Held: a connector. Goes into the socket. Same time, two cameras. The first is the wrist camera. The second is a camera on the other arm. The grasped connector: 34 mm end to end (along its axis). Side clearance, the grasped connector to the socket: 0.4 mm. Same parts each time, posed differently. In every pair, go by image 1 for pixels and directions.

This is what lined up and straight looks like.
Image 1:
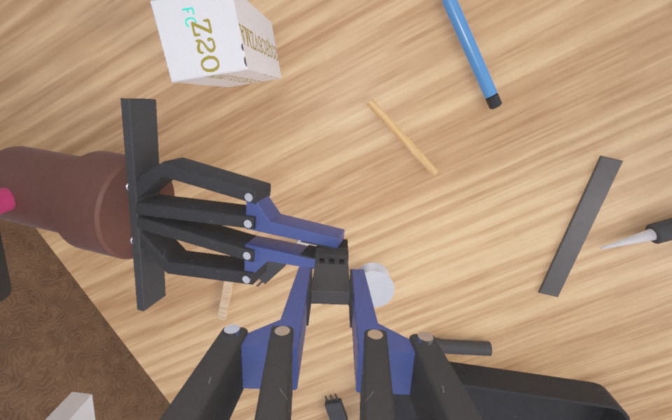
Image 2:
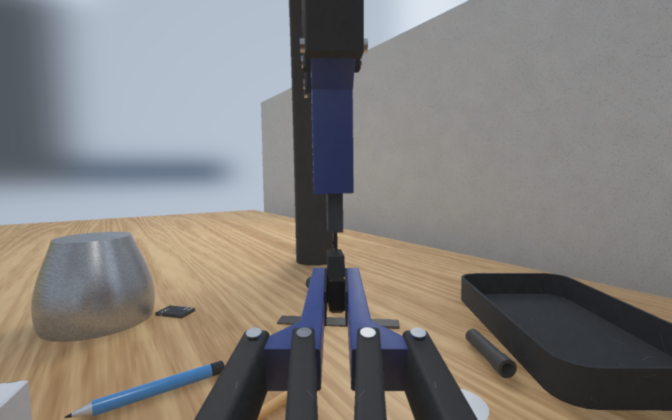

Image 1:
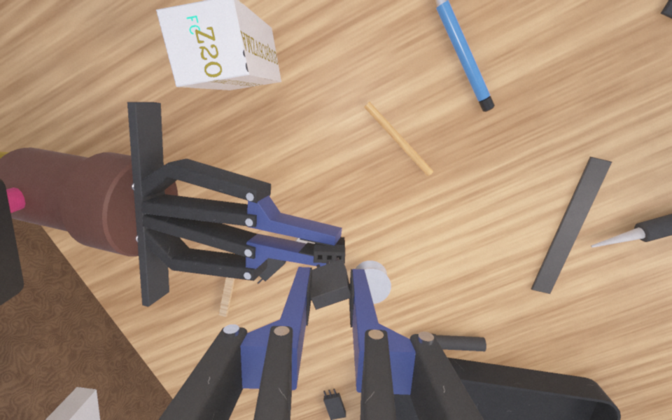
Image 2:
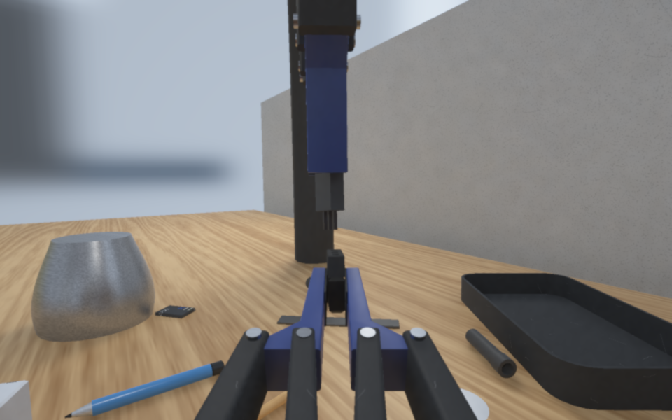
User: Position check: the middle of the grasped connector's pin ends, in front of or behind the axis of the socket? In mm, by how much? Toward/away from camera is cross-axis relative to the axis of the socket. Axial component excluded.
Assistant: 2.0 mm in front

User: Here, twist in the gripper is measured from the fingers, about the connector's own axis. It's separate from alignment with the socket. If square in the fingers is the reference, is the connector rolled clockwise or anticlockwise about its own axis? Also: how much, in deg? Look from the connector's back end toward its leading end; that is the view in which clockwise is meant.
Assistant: 21° anticlockwise

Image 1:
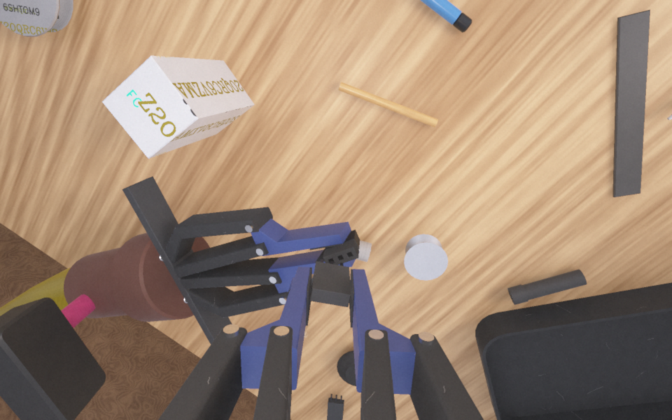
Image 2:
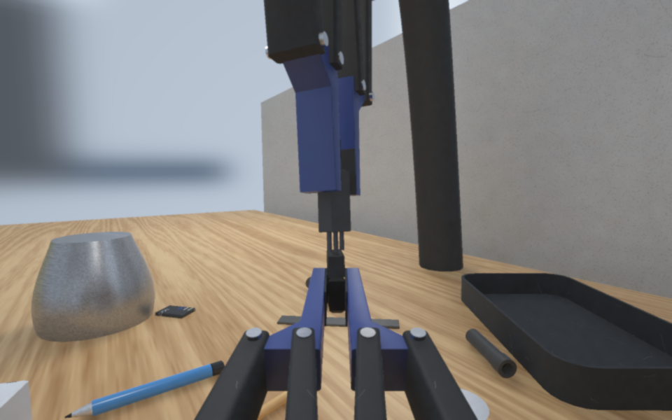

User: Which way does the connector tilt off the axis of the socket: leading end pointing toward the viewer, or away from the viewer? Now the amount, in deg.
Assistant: 3° away

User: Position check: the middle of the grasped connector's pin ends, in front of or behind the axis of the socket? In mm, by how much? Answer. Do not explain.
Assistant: 2.7 mm behind

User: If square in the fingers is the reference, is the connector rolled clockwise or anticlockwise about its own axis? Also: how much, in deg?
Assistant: 8° clockwise

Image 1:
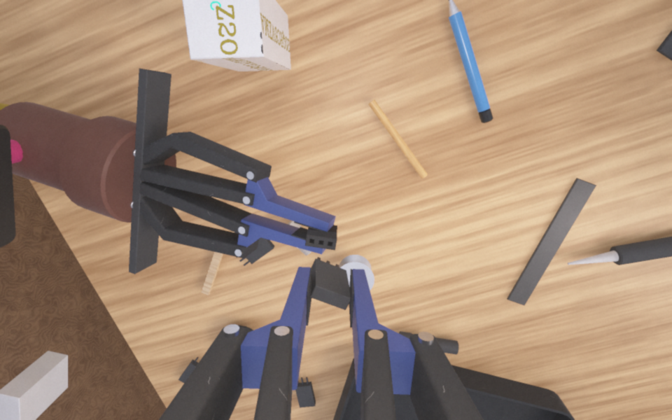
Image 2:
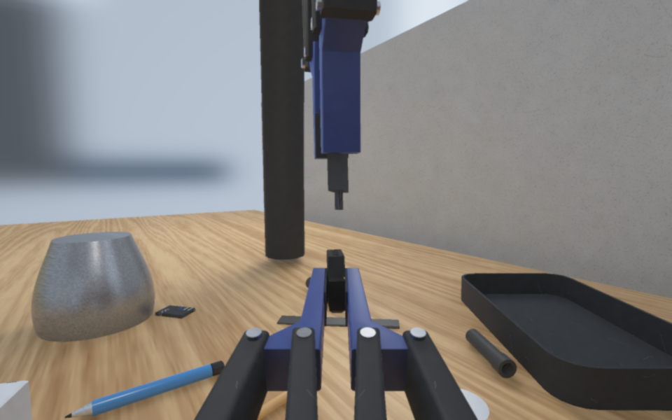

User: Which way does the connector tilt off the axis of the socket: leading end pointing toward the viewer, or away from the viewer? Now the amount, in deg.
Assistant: 0°

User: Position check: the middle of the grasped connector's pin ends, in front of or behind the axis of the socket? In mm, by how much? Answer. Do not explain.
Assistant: 2.7 mm behind

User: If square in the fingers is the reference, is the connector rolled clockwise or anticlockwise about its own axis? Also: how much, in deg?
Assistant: 22° clockwise
